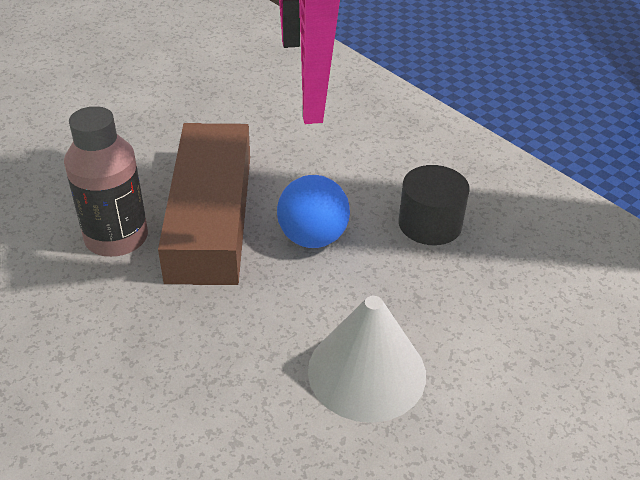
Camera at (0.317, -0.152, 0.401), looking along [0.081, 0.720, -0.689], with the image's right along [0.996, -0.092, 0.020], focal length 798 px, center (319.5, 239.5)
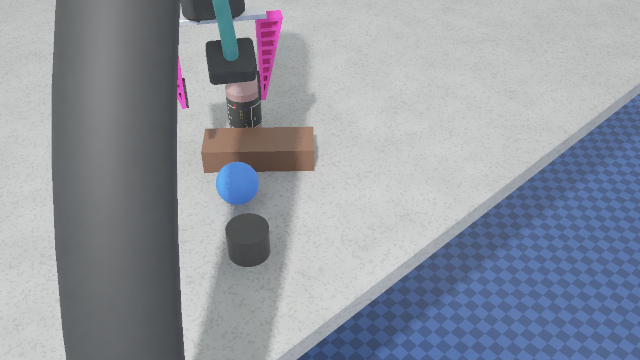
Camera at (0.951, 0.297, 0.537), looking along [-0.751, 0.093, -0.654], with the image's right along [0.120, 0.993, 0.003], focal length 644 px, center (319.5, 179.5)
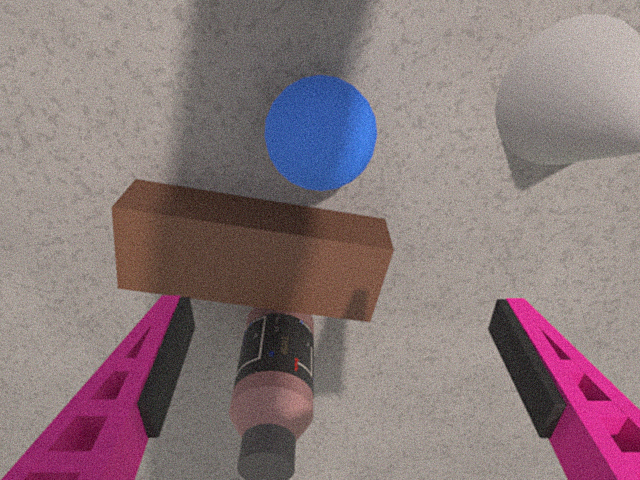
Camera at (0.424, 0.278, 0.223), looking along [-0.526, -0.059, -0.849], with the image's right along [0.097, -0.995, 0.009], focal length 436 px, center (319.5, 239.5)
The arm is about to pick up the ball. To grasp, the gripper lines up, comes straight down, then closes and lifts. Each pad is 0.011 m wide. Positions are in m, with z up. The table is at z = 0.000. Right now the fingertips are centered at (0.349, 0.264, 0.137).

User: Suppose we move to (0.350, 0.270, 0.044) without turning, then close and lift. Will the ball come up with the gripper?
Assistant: No

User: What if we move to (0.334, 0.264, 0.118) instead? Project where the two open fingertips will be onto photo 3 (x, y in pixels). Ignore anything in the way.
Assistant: (210, 306) and (456, 308)

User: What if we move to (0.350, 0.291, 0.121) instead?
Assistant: (111, 264) and (382, 267)

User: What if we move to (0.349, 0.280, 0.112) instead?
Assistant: (162, 251) and (414, 253)

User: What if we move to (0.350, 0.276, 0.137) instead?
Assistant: (146, 307) and (447, 309)
